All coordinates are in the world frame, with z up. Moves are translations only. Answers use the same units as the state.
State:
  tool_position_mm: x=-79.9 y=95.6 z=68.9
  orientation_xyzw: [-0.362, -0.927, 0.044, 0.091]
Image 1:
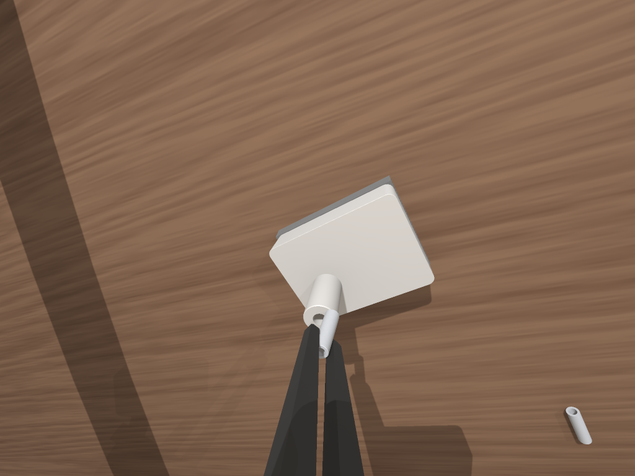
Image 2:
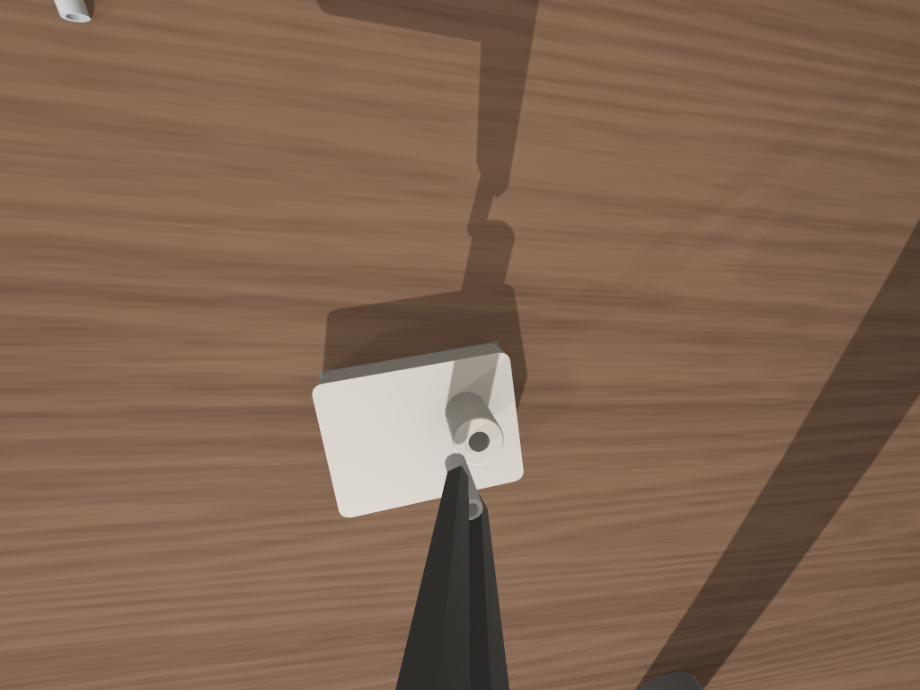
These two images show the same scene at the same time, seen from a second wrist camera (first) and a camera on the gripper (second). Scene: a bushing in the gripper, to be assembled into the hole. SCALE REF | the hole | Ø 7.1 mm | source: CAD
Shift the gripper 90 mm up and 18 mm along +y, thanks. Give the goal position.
x=-79.9 y=113.6 z=158.9
